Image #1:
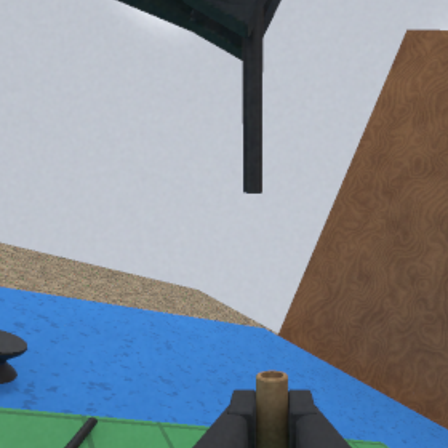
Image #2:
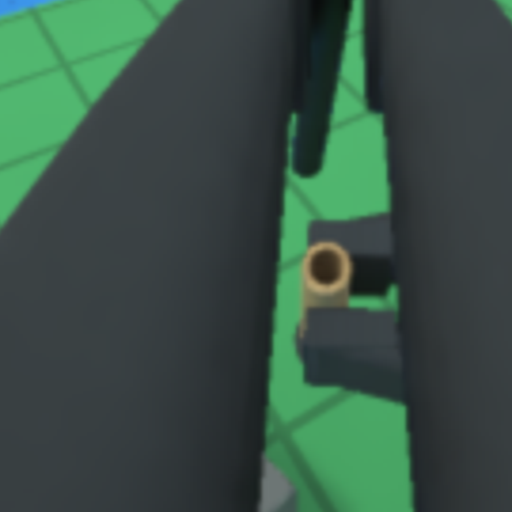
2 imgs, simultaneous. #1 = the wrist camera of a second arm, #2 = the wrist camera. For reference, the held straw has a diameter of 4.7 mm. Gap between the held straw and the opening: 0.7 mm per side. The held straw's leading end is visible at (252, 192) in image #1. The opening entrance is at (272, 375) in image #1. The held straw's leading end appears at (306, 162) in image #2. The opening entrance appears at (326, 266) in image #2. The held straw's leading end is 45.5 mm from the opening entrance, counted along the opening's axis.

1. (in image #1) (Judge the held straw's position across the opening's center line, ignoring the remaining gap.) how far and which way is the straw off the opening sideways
4.7 mm left
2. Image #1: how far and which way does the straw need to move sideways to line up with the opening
4.7 mm right
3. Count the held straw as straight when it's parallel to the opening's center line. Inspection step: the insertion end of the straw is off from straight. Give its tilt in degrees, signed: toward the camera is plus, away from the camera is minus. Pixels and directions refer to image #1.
-5°
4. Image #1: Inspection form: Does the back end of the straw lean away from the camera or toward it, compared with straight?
The back end leans 5° toward the camera.
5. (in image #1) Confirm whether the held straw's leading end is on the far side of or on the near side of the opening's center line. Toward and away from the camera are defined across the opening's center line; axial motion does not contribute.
Far side
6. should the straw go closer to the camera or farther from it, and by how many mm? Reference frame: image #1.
closer to the camera, 3.3 mm
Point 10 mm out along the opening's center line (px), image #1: (272, 337)
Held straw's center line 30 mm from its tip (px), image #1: (252, 54)
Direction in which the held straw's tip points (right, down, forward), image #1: [-0.01, 0.97, 0.25]
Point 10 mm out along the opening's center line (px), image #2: (327, 240)
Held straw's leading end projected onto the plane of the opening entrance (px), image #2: (306, 296)
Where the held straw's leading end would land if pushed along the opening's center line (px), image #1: (254, 371)
